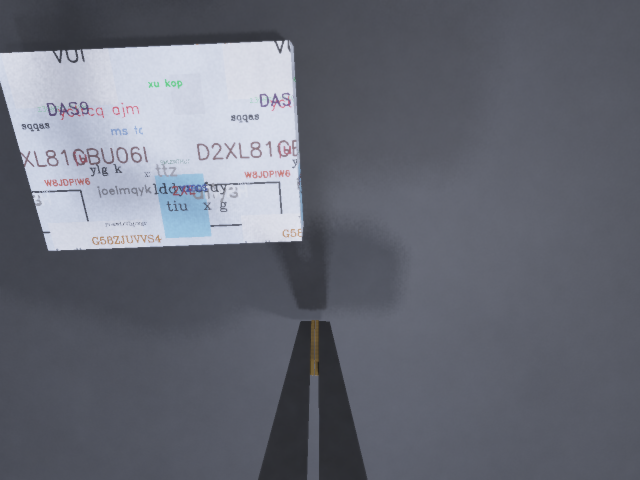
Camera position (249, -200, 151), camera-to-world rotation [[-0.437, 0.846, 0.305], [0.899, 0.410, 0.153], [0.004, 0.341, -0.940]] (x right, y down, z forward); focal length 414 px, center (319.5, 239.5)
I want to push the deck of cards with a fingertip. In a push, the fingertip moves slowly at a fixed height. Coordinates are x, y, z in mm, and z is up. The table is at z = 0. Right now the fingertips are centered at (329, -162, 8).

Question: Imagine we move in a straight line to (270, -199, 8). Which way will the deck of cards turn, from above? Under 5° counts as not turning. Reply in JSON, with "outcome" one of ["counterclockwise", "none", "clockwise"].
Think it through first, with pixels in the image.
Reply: The push goes from (315, 326) to (292, 152).
In the image, it goes mostly up.
The center of mass is at (168, 150).
The push's line passes right of the center of mass.
Pushing up, right of the center of mass, turns it counterclockwise.
Answer: {"outcome": "counterclockwise"}

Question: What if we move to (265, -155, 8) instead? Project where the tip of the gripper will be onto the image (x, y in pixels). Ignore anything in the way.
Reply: (412, 192)

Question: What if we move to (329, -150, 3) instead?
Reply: (342, 330)

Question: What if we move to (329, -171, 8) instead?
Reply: (293, 317)
